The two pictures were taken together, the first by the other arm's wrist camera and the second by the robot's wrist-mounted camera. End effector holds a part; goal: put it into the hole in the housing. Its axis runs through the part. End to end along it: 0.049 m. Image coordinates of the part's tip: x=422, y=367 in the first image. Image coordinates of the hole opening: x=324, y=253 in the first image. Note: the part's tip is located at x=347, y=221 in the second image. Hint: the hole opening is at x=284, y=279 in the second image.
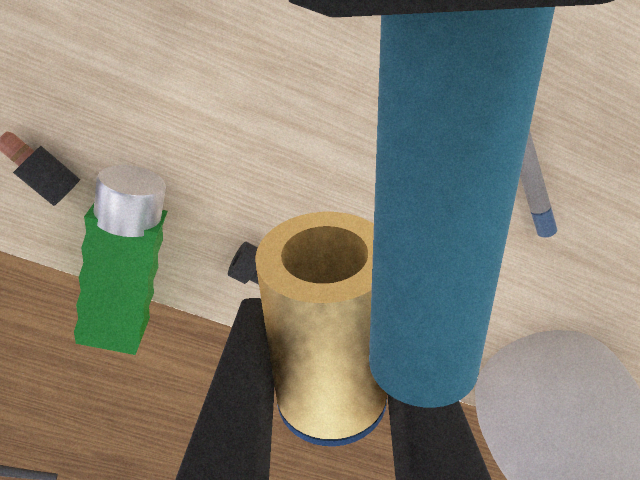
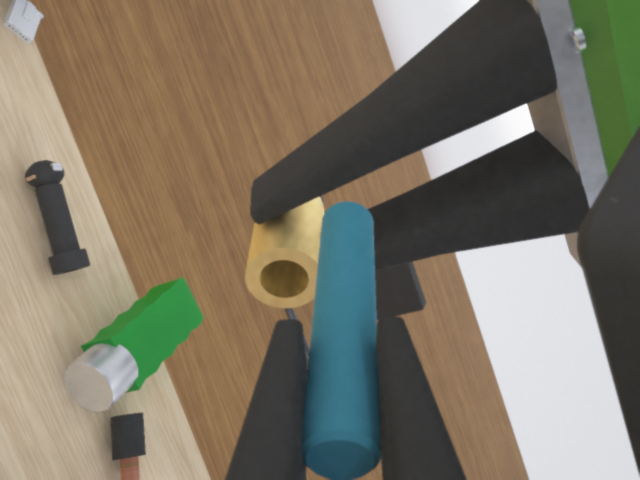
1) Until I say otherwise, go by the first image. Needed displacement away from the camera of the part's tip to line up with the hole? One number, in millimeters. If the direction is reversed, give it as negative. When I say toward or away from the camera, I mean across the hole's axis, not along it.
17.0

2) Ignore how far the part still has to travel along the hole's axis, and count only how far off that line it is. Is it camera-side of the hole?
Yes.

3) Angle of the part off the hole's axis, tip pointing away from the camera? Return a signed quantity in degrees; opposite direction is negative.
-3

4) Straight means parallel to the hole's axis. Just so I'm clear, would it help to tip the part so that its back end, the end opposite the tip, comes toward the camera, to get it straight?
Yes

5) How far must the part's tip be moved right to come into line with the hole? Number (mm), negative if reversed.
-9.8

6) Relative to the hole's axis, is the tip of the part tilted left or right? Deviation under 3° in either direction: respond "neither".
neither
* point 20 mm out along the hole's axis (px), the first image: x=316, y=88
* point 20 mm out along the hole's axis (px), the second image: x=277, y=353
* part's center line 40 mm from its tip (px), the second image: x=342, y=397
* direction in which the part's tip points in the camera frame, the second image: [0.05, -0.58, 0.81]
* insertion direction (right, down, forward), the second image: [0.01, -0.58, 0.81]
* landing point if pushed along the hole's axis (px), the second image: x=347, y=216
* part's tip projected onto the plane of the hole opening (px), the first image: x=421, y=379

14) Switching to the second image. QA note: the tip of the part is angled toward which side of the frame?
Right

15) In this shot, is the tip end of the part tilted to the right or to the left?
It's tilted to the right.
